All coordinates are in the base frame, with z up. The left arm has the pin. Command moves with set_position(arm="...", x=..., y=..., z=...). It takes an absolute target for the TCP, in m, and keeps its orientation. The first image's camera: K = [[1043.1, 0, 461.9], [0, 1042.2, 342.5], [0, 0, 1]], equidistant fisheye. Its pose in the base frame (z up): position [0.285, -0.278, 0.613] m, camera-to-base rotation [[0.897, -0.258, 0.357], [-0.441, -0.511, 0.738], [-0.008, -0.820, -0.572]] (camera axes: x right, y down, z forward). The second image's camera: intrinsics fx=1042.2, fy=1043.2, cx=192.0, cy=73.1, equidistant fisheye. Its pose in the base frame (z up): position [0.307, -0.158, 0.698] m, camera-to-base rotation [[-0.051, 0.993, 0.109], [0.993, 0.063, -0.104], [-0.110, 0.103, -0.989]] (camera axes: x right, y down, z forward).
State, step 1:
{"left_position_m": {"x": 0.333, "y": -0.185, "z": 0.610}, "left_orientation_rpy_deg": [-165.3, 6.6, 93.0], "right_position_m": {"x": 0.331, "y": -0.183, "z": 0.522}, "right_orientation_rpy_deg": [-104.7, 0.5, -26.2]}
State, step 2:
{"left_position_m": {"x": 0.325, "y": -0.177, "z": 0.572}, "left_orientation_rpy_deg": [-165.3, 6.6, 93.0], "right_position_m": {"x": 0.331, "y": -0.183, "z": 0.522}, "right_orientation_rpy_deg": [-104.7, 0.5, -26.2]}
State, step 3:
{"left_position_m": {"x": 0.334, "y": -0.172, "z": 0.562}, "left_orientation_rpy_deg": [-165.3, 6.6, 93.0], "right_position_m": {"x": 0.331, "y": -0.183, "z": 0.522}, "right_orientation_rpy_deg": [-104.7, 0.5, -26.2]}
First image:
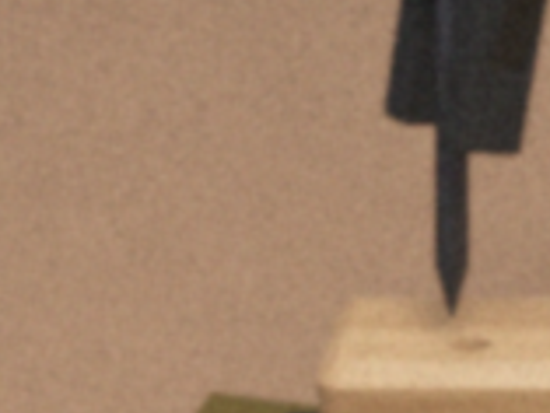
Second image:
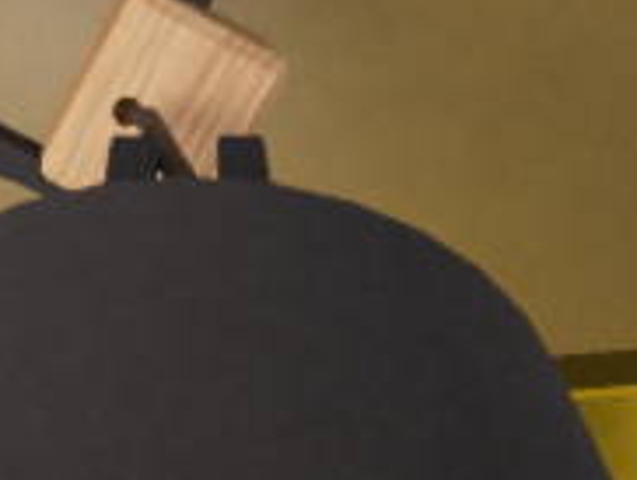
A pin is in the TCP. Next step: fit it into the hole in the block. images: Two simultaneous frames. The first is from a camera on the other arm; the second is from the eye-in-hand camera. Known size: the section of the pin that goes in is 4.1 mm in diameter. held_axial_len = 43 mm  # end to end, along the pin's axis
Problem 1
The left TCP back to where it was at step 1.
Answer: set_position(arm="left", x=0.333, y=-0.185, z=0.610)
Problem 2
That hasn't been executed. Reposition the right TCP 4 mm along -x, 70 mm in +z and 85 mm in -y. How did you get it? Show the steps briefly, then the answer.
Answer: Now at {"x": 0.331, "y": -0.183, "z": 0.522}
Move by {"x": -0.004, "y": -0.085, "z": 0.070}
x: 0.331 - 0.004 = 0.327
y: -0.183 - 0.085 = -0.268
z: 0.522 + 0.070 = 0.592
So: set_position(arm="right", x=0.327, y=-0.268, z=0.592)
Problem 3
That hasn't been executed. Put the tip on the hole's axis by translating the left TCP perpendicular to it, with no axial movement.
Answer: set_position(arm="left", x=0.336, y=-0.174, z=0.562)
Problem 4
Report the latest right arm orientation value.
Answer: [-104.7, 0.5, -26.2]
